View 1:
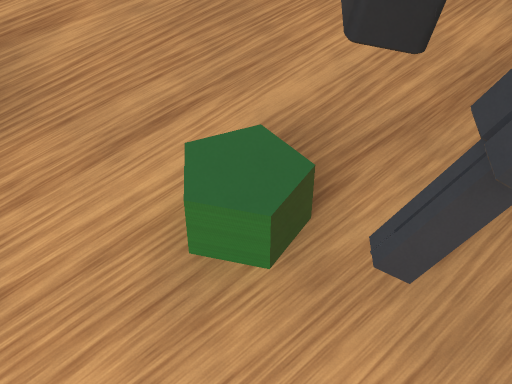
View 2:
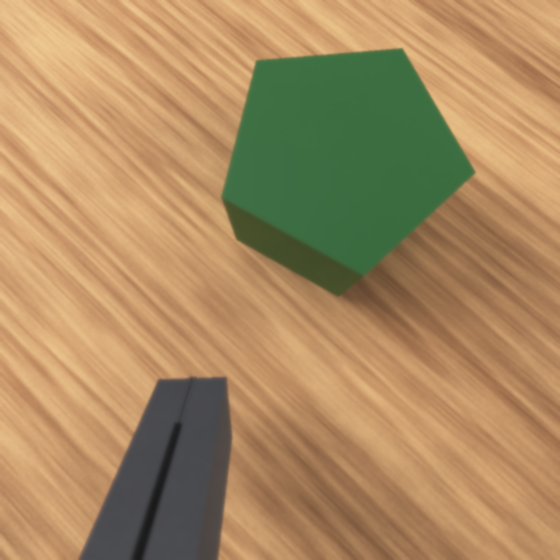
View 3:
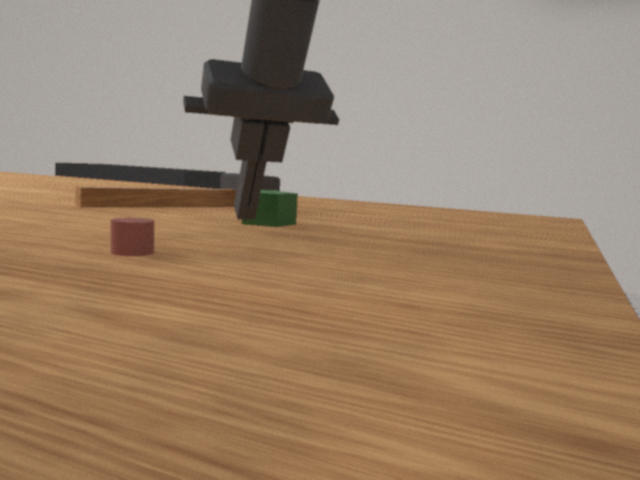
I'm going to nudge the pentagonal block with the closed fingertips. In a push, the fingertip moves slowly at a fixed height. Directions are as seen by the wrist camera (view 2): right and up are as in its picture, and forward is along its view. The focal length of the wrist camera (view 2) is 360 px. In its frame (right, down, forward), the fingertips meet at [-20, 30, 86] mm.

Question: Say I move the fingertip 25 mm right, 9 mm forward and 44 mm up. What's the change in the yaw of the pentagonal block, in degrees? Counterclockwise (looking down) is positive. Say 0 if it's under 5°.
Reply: 0

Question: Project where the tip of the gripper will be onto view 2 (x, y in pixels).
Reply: [300, 227]

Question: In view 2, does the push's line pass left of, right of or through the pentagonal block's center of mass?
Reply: Through it

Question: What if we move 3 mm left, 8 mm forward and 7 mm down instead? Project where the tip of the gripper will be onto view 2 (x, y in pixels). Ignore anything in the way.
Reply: [194, 422]

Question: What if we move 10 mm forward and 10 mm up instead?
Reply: [205, 356]
